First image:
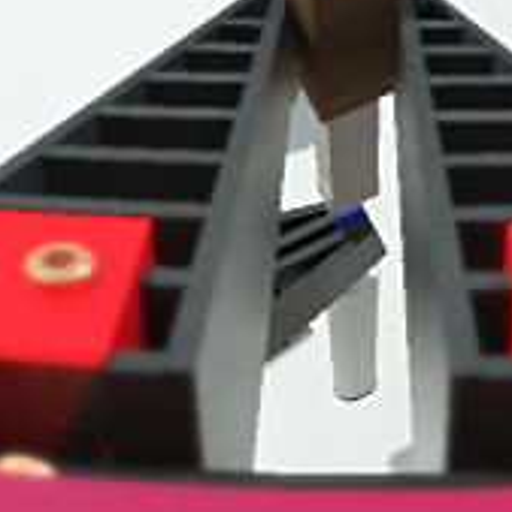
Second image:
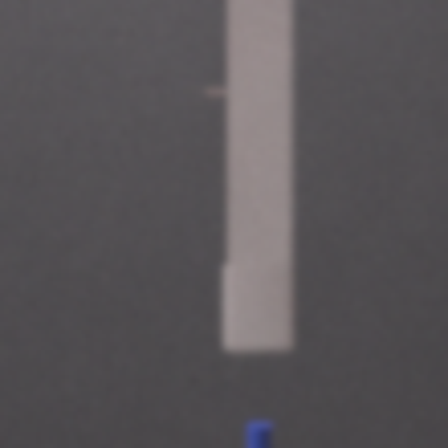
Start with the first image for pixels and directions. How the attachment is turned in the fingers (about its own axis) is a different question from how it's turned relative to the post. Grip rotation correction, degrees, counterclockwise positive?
-27.0°

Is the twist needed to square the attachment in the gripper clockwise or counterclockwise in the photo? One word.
clockwise

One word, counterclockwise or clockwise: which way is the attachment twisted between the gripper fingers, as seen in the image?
counterclockwise
